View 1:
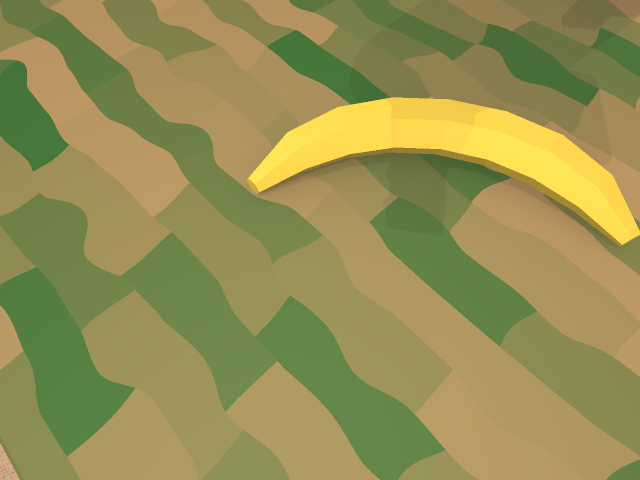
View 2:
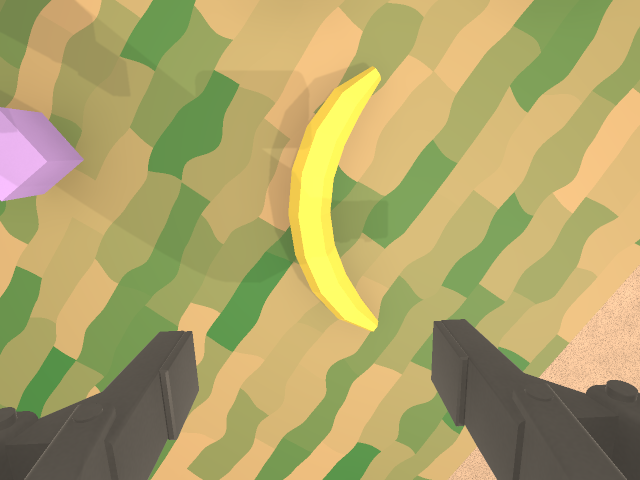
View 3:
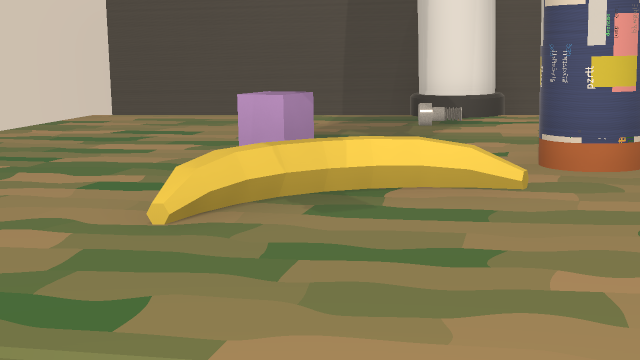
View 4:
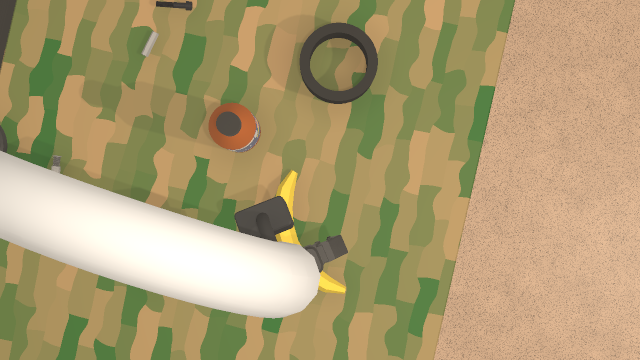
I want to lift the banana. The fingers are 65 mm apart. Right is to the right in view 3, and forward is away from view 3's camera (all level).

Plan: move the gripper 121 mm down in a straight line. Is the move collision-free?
Yes.
